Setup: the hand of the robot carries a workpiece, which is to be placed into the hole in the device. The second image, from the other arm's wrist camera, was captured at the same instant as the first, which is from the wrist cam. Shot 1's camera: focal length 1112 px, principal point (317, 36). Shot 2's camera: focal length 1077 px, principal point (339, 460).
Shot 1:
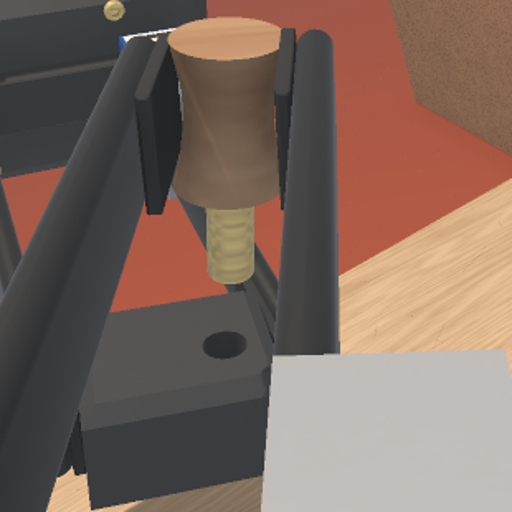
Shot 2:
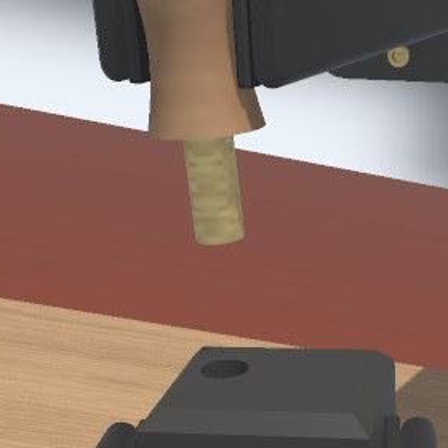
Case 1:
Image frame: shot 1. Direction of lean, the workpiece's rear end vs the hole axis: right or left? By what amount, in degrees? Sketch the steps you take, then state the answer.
Tip at (230, 271)
30 mm back along its center line: (228, 77)
If it were straight, that would be at (219, 77)
The difference has a component of 8.2 px right
At about 7.56 px/mm, that's 8.2 / 7.56 = 1.1 mm
Its rear end leans asin(1.1 / 30) = 2° that way, so its tip points left
Answer: 2° right
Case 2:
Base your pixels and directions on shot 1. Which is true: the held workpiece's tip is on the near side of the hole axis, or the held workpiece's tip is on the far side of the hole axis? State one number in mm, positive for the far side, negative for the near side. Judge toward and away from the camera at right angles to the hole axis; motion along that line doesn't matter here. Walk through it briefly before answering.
Shot 1: tip at (230, 271), hole at (224, 344)
Shot 2: tip at (220, 238), hole at (224, 368)
Let g be the gap along the axis, d the offset away from shot 1's camera, and s the offset to the right in shot 1
s ≈ 1.5 mm
In shot 1 it looks 10.0 mm out along the axis: 0.81 g + 0.59 d = 10.0
In shot 2 it looks 17.7 mm out along the axis: 0.93 g - 0.33 d + 0.16 s = 17.7
Solving: g = 16.7 mm, d = -5.9 mm
Answer: -5.9
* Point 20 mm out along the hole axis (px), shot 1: (217, 230)
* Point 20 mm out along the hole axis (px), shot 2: (210, 226)
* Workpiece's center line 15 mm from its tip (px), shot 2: (206, 125)
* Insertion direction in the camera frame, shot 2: [0.04, 0.89, 0.45]
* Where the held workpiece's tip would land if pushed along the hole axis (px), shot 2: (231, 352)
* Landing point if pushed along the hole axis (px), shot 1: (236, 368)
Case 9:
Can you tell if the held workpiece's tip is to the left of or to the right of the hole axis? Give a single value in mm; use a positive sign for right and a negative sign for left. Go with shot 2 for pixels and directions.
1.1
